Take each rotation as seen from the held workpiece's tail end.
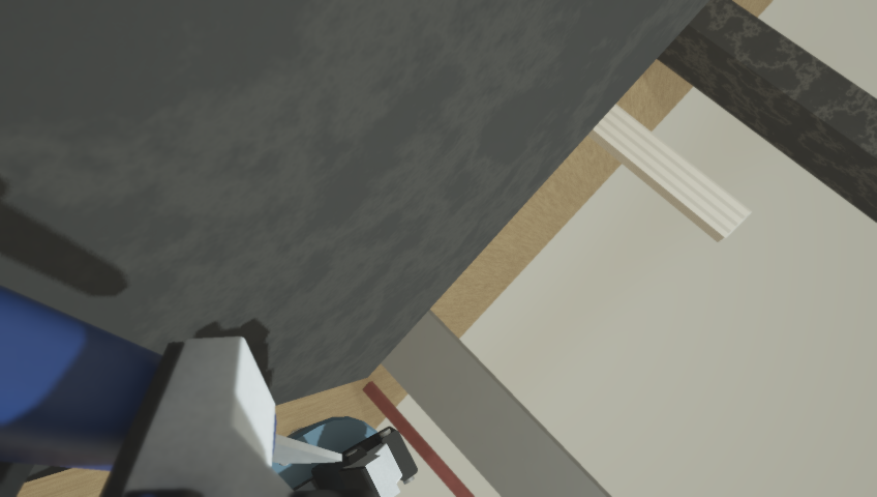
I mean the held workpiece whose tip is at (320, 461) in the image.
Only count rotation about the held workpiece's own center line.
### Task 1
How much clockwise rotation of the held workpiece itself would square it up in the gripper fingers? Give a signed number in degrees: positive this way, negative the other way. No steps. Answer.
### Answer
0

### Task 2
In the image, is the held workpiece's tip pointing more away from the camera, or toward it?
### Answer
away
